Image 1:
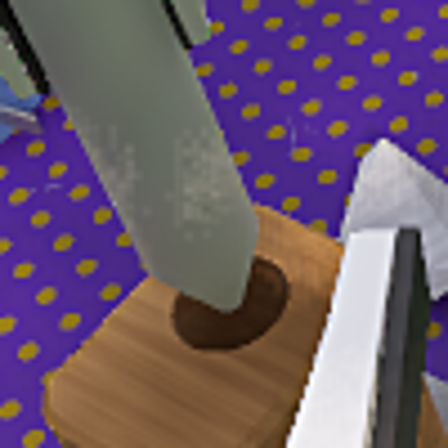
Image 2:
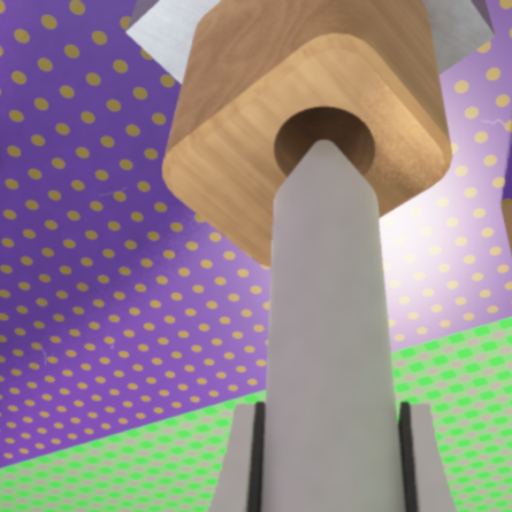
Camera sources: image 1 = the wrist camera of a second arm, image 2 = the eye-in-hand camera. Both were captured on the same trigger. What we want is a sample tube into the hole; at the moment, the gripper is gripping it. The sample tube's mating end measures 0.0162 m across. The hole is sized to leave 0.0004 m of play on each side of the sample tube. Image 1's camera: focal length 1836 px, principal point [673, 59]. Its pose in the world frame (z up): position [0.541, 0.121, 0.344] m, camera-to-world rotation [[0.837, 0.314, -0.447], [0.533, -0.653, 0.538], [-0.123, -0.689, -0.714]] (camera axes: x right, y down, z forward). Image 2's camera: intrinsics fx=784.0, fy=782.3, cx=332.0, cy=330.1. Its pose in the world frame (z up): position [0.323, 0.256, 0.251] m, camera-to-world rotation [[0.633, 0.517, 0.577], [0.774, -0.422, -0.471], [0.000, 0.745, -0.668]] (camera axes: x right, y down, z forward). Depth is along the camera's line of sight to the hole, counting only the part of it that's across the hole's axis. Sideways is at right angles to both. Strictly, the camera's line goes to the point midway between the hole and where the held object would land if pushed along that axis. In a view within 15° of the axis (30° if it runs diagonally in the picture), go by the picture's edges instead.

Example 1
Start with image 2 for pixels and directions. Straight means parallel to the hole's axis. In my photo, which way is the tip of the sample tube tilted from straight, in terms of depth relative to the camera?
Toward the camera
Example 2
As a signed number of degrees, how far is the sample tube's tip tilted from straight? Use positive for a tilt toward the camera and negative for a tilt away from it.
+2.1°
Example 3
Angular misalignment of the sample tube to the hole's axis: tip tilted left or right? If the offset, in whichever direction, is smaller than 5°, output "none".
none
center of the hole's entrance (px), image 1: [230, 302]
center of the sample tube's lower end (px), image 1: [228, 300]
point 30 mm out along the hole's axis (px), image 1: [162, 166]
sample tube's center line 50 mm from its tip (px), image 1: [119, 65]
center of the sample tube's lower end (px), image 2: [324, 149]
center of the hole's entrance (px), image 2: [324, 150]
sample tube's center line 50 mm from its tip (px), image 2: [330, 396]
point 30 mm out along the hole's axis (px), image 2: [323, 276]
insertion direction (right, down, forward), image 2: [0.00, -0.74, 0.67]
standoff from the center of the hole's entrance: 0.2 mm
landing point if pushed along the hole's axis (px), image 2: [324, 149]
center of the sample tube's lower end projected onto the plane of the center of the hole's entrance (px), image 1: [229, 301]
